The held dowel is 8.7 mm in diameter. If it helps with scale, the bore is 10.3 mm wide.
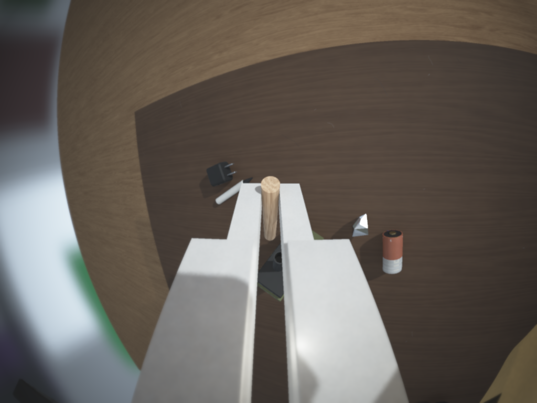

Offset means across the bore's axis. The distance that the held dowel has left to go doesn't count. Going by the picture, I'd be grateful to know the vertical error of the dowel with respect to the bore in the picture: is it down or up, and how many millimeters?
Up, 6.8 mm

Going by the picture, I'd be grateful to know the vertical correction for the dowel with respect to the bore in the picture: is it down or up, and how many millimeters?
Down, 6.8 mm

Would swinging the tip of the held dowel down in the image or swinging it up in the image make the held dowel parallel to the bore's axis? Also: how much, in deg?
0°

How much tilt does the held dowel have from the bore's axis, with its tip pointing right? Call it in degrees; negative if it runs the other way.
0

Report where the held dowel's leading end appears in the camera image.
(269, 234)

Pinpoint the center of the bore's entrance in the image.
(280, 257)

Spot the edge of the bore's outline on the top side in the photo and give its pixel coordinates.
(280, 252)

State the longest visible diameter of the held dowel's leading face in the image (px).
12

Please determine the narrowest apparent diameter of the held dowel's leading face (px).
11

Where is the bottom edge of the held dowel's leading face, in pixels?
(269, 240)

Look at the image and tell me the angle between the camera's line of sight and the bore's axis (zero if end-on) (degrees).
12

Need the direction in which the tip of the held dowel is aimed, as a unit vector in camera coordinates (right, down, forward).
[0.00, 0.45, 0.89]

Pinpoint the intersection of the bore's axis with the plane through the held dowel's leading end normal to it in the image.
(283, 243)

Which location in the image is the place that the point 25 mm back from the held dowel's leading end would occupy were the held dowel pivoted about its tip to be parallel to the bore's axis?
(270, 223)

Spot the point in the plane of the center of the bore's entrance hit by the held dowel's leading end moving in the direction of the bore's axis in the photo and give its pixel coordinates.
(269, 250)
